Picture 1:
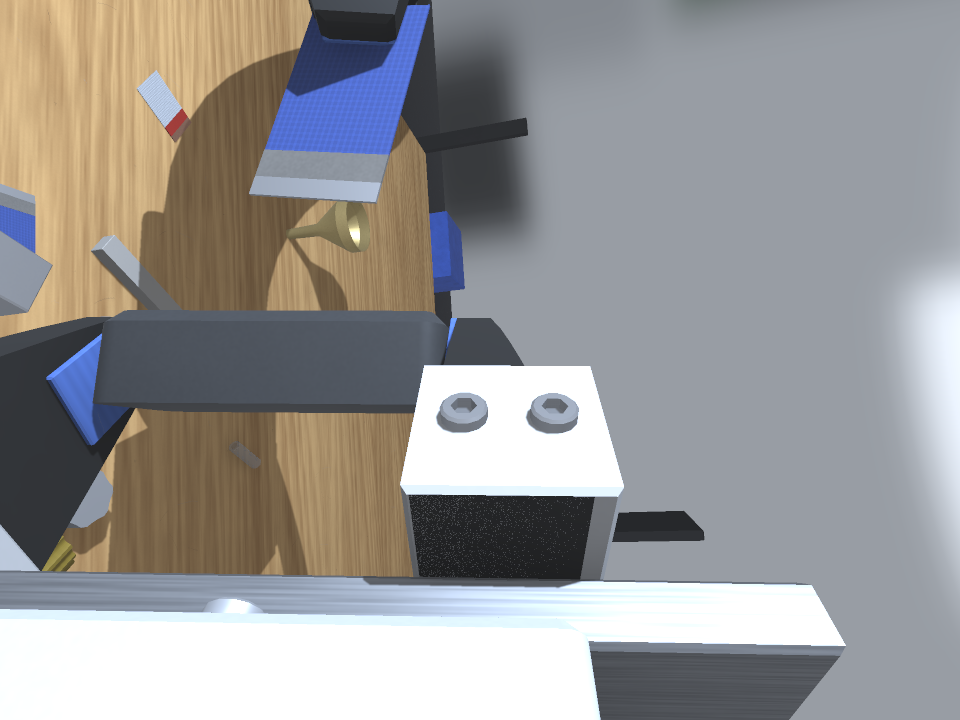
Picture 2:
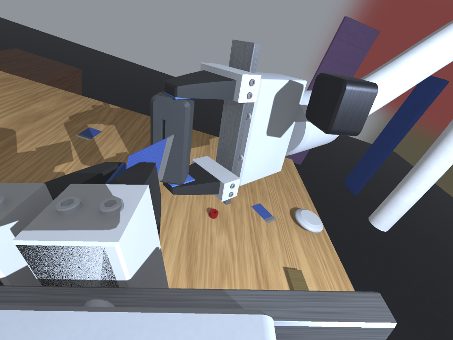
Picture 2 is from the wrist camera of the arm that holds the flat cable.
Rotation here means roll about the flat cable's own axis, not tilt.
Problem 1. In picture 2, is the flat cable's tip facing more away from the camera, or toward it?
Away
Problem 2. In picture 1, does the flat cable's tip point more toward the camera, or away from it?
Toward
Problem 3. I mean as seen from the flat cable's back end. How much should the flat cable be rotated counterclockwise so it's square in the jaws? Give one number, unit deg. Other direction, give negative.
18
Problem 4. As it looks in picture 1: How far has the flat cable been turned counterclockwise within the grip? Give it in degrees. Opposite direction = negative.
18
